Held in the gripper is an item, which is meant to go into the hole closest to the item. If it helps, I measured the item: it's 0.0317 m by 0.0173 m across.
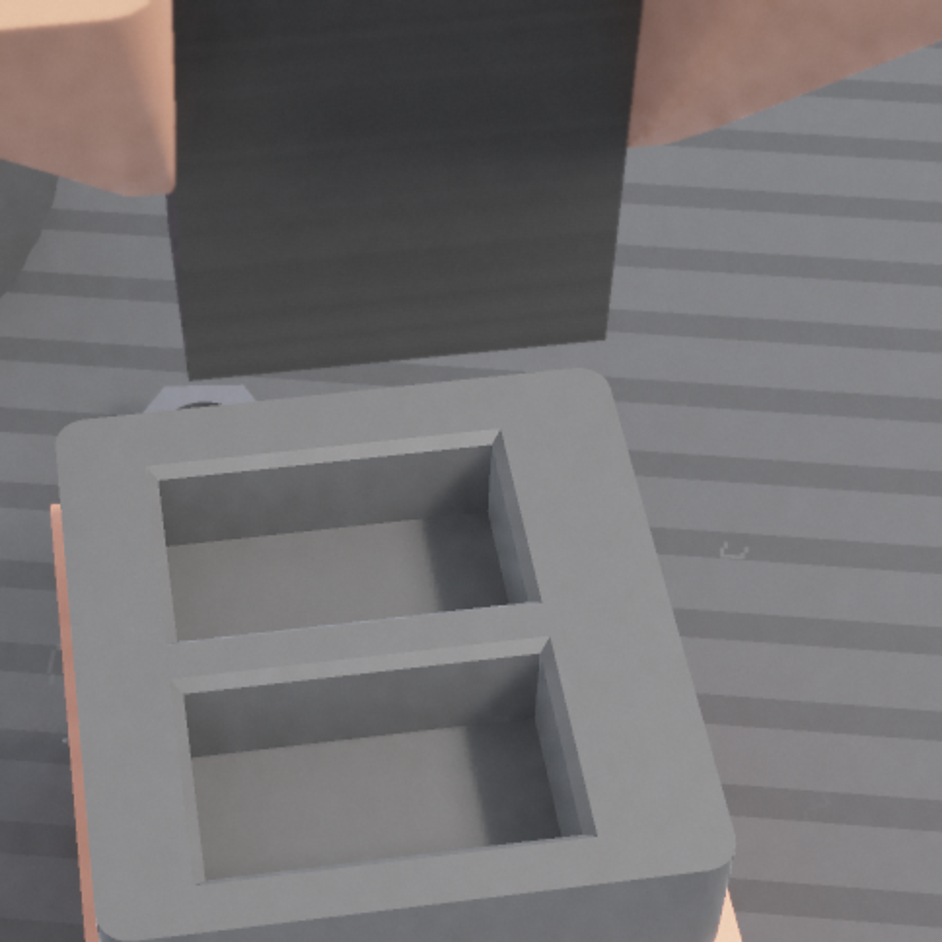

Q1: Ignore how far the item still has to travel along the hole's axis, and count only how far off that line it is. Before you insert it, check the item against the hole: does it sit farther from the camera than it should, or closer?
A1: Closer
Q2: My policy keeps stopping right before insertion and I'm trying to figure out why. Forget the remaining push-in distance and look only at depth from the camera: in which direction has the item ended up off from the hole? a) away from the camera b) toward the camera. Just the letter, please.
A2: b
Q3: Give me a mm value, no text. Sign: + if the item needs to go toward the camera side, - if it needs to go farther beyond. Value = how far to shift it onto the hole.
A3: -1.3
